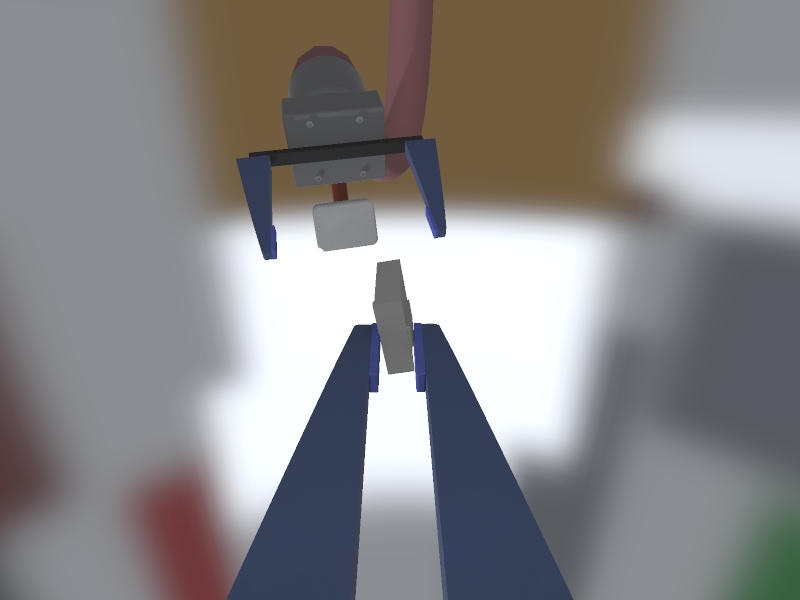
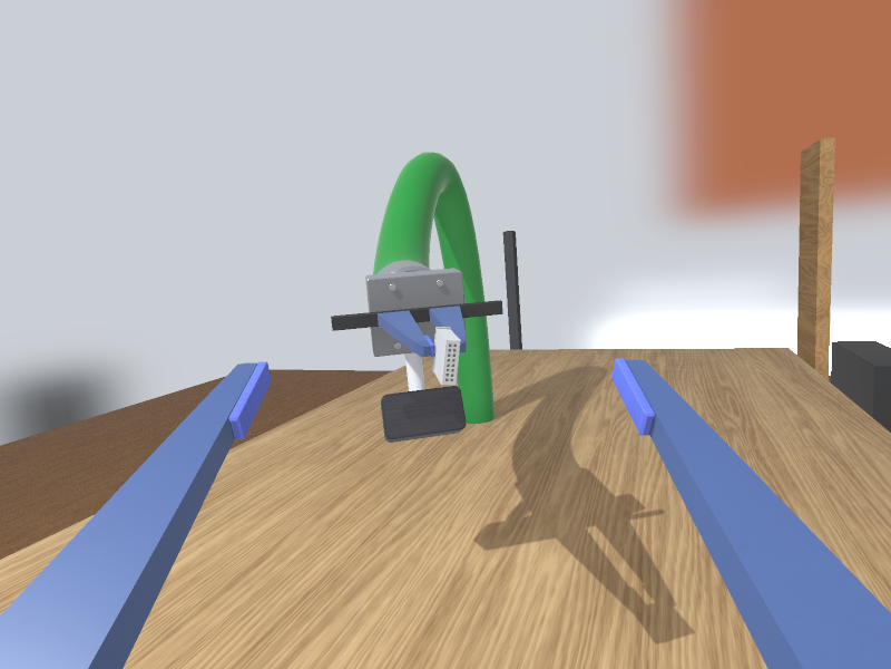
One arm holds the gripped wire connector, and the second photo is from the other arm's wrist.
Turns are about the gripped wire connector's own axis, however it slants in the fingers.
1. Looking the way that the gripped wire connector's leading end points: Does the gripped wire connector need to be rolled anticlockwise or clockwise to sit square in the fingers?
clockwise

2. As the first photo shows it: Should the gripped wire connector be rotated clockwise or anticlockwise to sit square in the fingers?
clockwise

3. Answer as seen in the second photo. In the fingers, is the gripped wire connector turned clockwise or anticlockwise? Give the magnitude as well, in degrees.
9° clockwise
